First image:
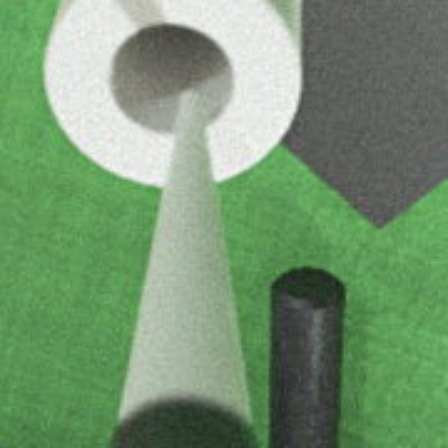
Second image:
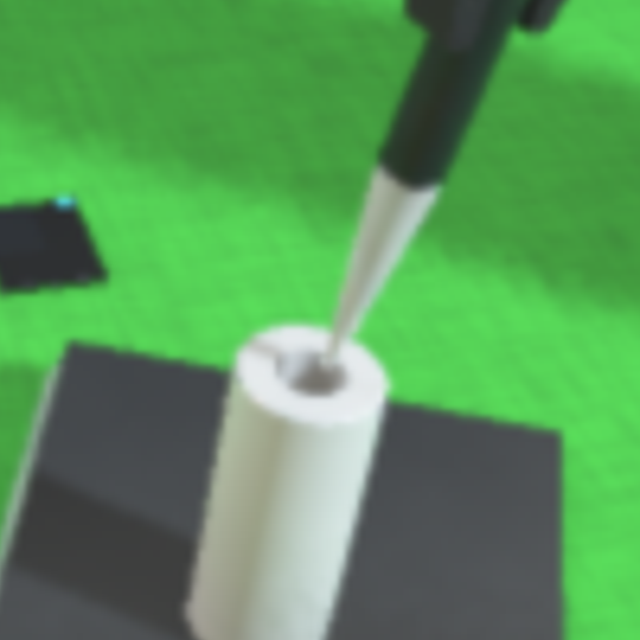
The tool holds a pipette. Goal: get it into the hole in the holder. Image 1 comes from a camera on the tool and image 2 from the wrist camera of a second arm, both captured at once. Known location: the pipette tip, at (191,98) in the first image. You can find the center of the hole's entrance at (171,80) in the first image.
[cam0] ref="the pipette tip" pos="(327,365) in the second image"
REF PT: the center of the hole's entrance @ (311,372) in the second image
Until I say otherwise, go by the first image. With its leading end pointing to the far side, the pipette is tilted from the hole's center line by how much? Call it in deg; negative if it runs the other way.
-7.9
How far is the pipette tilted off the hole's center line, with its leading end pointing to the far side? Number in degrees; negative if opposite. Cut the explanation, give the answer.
-7.9
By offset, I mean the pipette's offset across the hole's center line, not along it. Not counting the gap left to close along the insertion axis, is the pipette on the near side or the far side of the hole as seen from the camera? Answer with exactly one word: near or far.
far
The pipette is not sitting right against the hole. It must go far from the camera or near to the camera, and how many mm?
Near to the camera, by 1 mm.
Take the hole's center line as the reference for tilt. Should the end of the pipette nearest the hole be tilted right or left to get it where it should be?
right
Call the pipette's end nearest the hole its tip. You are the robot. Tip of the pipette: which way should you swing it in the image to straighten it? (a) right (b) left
a
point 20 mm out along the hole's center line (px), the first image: (152,196)
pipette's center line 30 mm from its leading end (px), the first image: (186,334)
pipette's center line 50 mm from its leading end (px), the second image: (432,118)
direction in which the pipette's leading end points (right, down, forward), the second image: [-0.26, 0.69, 0.67]
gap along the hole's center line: 2 mm
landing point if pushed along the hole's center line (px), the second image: (325,372)
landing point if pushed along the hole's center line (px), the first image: (192,91)
